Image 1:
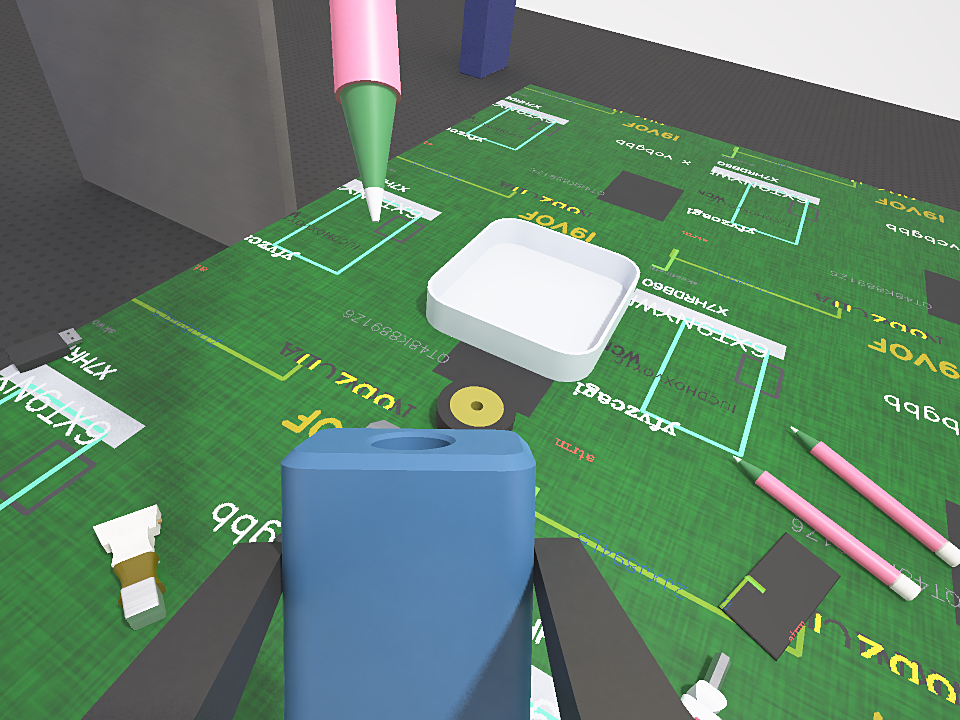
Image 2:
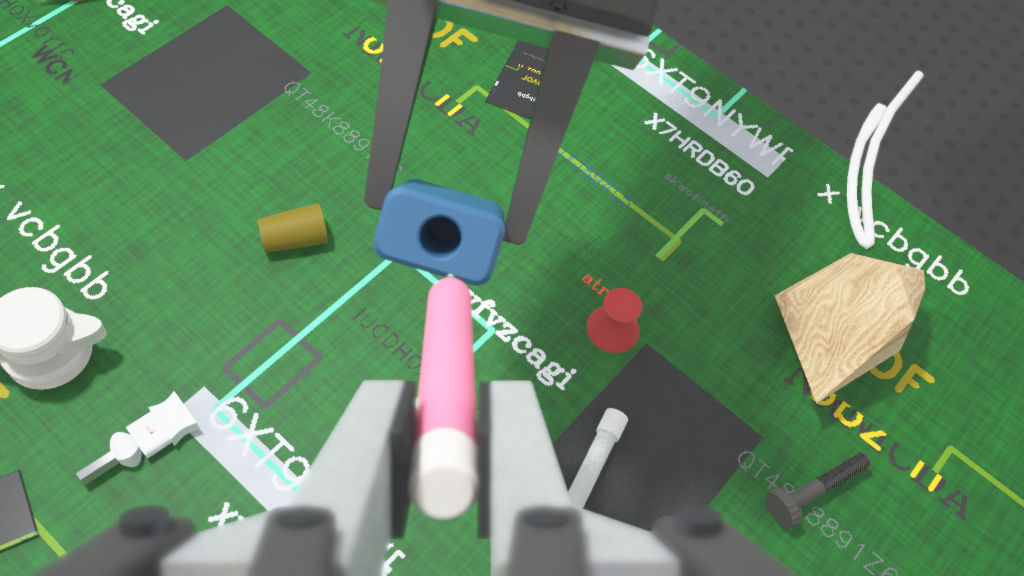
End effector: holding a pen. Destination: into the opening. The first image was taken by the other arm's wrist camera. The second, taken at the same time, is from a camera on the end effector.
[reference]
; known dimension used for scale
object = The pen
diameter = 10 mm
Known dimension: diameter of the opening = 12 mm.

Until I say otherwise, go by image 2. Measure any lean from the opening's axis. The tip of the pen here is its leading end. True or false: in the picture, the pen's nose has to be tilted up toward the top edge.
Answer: False

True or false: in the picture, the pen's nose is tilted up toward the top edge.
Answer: True

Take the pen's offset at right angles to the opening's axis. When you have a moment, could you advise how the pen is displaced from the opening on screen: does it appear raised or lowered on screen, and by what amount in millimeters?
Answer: Lowered, 6 mm

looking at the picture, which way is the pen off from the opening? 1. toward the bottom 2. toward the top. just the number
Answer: 1

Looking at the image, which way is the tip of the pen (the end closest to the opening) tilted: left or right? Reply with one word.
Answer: left

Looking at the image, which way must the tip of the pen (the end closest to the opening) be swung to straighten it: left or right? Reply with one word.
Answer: right
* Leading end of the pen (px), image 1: [375, 221]
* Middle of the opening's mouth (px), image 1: [411, 440]
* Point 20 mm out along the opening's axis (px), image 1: [411, 306]
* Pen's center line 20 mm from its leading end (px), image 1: [368, 92]
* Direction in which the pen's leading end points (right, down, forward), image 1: [0.06, 1.00, -0.02]
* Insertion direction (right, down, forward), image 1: [-0.01, 1.00, 0.08]
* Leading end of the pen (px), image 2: [450, 276]
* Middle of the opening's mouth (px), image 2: [440, 237]
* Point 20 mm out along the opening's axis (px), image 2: [435, 246]
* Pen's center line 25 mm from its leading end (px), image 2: [449, 305]
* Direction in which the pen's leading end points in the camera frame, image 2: [-0.05, -0.28, 0.96]
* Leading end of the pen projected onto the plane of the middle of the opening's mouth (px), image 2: [456, 258]
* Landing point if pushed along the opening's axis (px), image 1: [375, 434]
